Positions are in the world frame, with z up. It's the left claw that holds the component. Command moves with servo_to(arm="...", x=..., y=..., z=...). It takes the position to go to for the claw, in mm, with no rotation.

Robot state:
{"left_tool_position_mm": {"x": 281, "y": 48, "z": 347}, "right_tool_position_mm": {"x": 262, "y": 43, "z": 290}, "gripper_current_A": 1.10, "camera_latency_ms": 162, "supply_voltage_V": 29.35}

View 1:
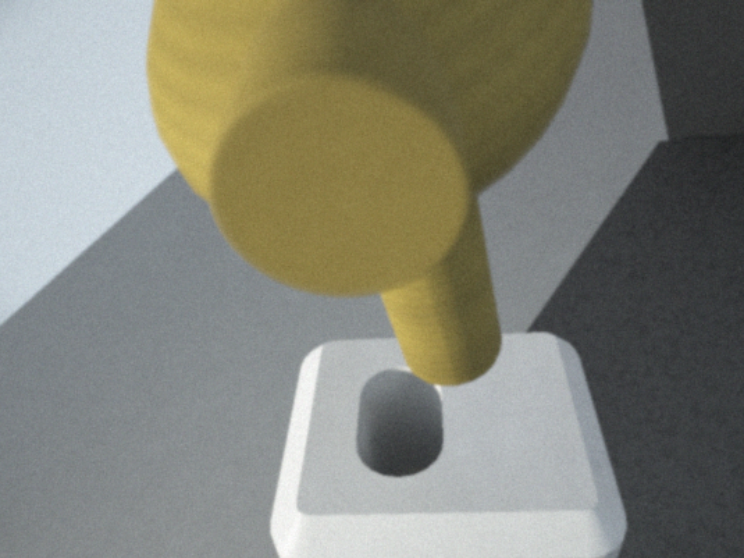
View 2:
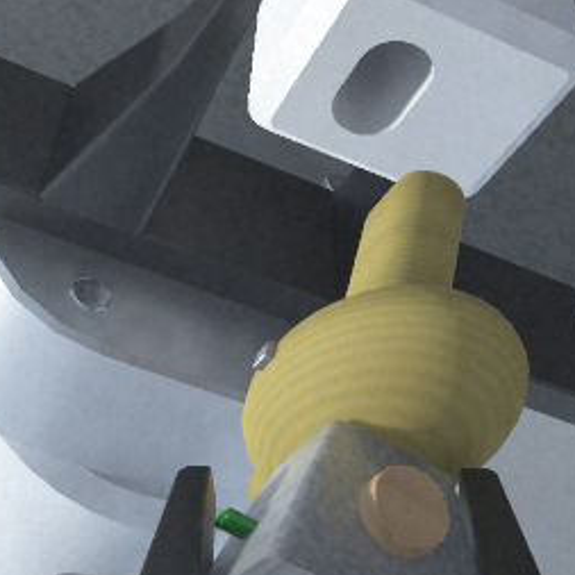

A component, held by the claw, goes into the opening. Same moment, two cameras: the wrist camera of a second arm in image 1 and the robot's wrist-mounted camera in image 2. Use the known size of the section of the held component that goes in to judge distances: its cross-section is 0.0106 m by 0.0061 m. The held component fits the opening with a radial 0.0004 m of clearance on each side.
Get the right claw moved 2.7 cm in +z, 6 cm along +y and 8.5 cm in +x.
servo_to(arm="right", x=347, y=103, z=317)
